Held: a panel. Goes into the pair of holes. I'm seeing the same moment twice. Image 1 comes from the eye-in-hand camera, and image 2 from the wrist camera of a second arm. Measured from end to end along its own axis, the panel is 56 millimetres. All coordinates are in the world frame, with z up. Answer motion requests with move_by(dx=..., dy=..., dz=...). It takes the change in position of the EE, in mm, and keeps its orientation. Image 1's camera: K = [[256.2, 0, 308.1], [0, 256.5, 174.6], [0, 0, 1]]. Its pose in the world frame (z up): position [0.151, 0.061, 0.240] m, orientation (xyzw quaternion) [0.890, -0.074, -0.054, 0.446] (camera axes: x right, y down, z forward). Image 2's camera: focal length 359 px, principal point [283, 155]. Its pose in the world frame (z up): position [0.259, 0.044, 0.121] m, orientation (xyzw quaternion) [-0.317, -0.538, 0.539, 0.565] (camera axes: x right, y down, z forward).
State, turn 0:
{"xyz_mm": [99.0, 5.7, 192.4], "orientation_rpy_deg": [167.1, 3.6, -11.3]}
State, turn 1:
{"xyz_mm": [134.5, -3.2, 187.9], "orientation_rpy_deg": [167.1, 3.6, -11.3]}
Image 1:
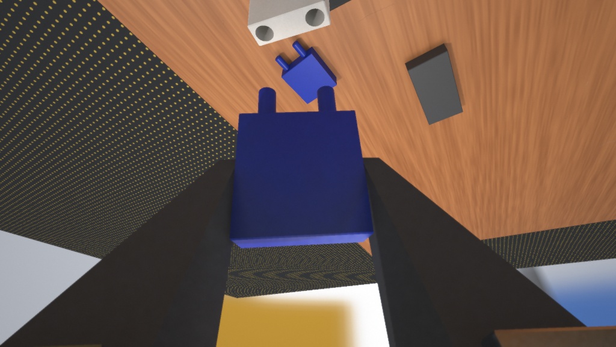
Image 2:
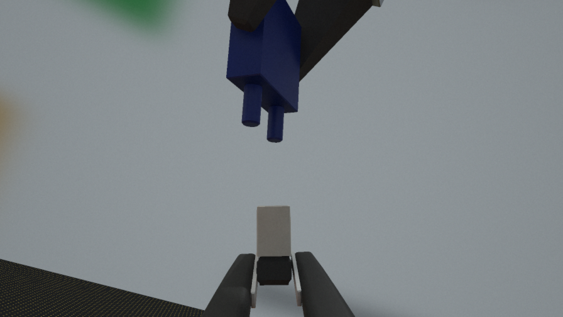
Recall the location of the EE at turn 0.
[99.0, 5.7, 192.4]
